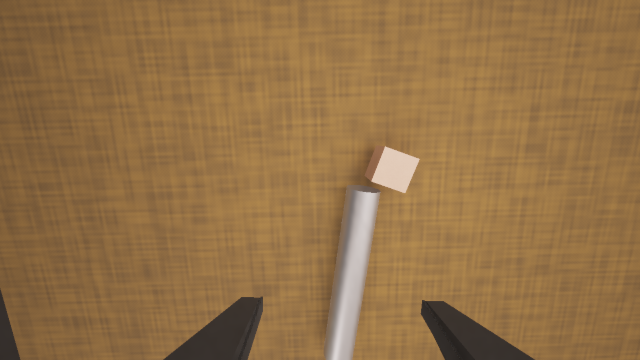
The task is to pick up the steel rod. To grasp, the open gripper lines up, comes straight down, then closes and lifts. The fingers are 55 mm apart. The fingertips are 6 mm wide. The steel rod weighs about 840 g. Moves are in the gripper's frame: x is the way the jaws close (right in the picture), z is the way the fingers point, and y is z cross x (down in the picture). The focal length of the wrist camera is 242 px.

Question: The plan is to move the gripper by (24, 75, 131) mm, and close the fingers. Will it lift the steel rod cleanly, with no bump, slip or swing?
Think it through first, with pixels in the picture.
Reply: Open fingertips: (320, 280) and (379, 281)
Their height above the table: 11 mm
Way in: clear.
The fingers overlap it by 17 mm from their tips.
Width at the pads: 29 mm
Once gripped, the pads press on it about 5° from head-on.
Weight: about 840 g
Center of mass: (349, 276), 7 mm horizontally from the middle of where it's gripped
The pads can hold that.
Answer: Yes.

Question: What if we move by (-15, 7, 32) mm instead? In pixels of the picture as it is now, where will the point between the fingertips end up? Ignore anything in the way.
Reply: (304, 271)

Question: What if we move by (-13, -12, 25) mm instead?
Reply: (308, 241)
